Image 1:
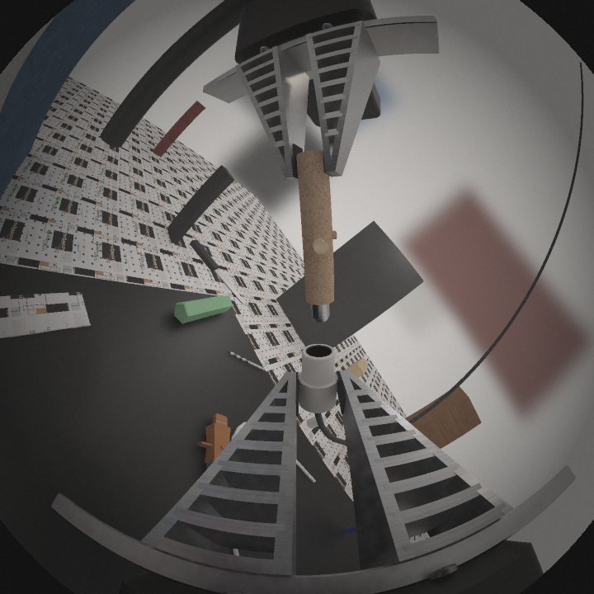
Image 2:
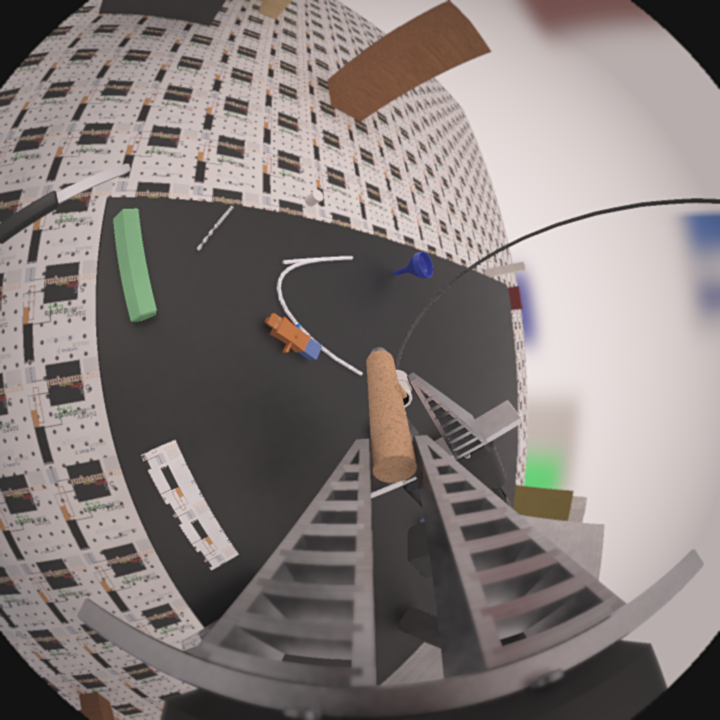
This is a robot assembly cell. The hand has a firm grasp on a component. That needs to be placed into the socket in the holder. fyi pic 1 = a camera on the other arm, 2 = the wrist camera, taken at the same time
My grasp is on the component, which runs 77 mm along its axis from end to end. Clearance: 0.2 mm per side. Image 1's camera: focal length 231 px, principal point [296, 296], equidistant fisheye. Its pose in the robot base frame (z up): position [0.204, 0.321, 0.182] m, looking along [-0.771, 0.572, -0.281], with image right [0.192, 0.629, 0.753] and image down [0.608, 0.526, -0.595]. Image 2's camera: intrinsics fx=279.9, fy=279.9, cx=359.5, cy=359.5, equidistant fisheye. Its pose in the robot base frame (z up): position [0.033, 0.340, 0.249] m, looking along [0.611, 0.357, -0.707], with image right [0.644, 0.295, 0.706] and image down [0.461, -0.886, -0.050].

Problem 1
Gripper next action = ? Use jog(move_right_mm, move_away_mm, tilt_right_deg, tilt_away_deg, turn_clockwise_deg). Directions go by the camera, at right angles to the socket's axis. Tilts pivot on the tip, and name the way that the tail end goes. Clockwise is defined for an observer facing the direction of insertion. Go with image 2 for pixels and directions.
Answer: jog(6.8, 31.0, 1, -7, 0)
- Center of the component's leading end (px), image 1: [320, 319]
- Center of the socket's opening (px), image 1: [318, 350]
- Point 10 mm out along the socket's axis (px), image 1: [319, 325]
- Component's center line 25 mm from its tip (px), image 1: [319, 269]
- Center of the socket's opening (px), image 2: [401, 399]
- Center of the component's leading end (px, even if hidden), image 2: [378, 352]
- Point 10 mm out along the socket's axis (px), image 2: [403, 408]
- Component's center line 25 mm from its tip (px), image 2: [382, 378]
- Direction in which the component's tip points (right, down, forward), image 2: [-0.01, -0.48, 0.88]
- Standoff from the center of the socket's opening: 0.7 mm
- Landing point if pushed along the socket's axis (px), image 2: [378, 352]
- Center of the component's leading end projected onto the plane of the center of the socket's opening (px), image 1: [320, 320]
